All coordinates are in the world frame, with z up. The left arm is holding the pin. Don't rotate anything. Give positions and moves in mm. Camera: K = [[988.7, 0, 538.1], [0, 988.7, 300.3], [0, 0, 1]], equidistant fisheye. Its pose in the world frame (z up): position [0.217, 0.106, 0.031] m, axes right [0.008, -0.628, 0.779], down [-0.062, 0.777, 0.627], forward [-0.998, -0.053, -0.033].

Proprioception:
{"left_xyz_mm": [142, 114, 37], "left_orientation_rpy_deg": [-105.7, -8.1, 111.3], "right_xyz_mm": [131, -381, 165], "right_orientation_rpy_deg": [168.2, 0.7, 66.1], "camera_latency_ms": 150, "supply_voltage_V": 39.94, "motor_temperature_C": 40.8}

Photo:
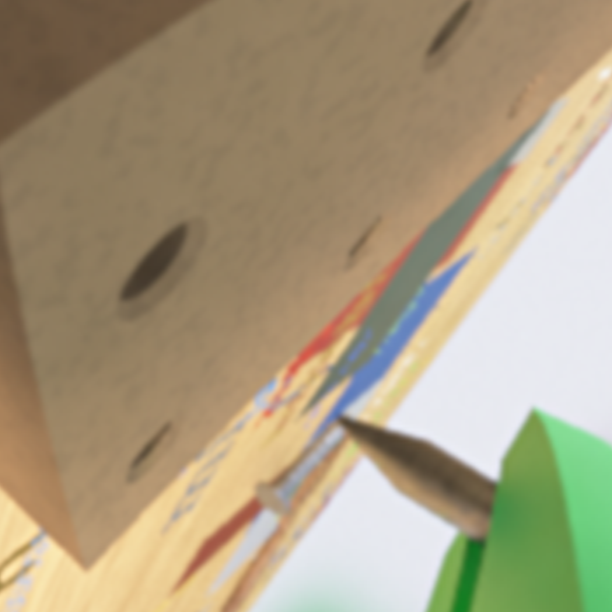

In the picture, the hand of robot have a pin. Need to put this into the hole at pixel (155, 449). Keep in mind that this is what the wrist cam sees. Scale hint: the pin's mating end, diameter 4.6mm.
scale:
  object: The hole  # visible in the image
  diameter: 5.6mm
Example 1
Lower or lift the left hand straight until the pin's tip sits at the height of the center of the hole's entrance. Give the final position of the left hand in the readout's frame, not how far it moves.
[142, 114, 27]

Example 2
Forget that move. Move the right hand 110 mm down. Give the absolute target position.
[131, -381, 55]
